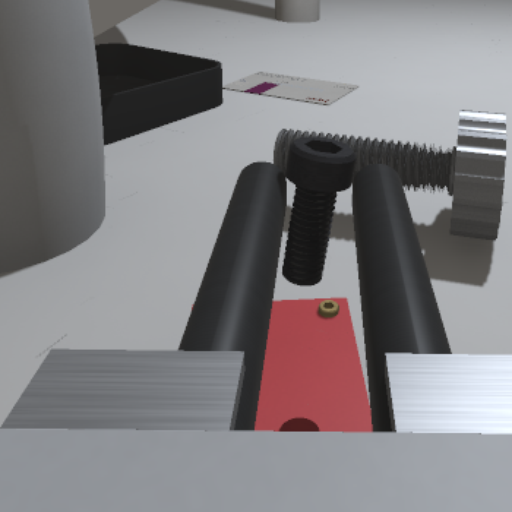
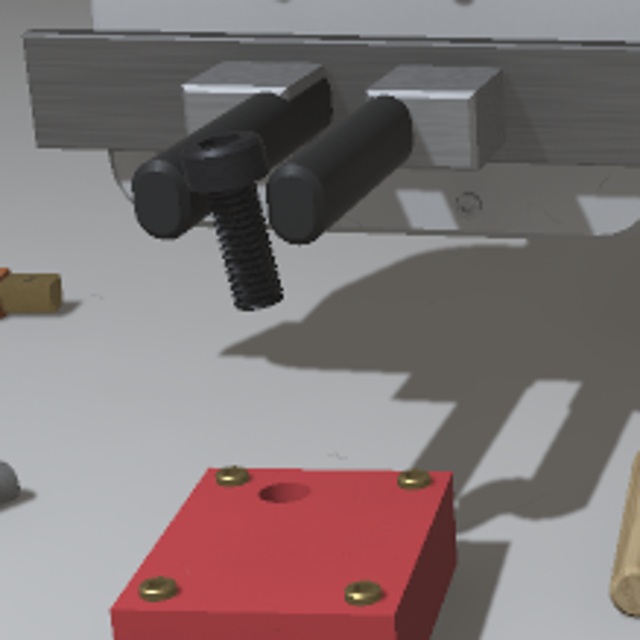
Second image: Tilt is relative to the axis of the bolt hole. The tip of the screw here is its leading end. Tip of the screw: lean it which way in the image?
Left
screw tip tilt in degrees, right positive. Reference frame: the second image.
8.5
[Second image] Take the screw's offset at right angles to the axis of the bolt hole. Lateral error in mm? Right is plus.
-1 mm
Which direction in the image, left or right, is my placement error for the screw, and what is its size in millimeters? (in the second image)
Left, 1 mm
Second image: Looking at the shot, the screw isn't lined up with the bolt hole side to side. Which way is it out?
Left
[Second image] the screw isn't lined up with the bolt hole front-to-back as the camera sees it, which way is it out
forward, toward the camera
